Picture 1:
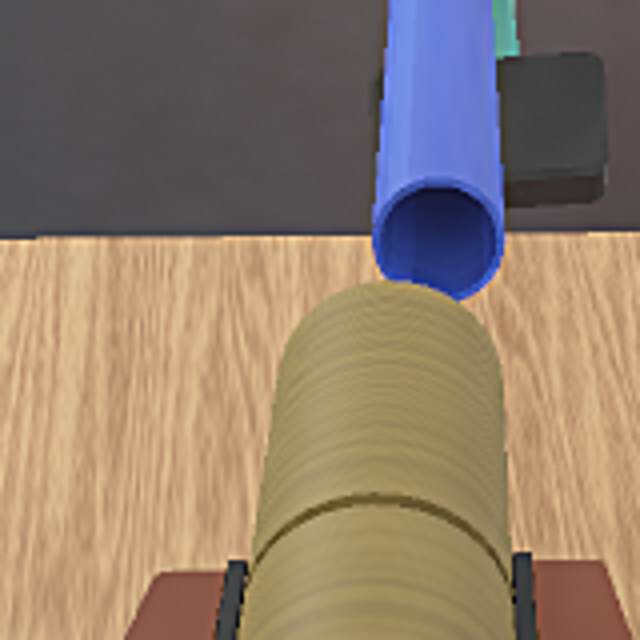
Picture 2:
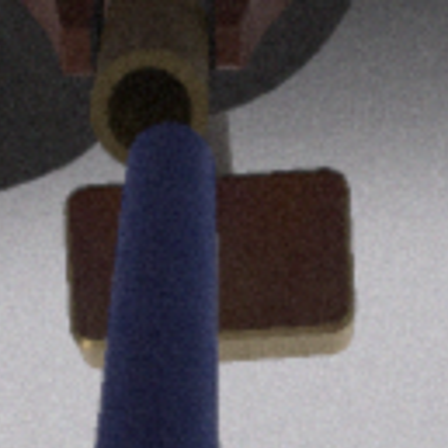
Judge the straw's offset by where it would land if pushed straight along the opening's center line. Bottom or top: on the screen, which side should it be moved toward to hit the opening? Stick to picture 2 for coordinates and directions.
bottom
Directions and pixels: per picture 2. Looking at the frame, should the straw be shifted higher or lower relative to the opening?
Lower
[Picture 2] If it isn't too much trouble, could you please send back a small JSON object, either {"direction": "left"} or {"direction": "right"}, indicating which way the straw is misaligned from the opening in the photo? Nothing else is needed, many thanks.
{"direction": "right"}
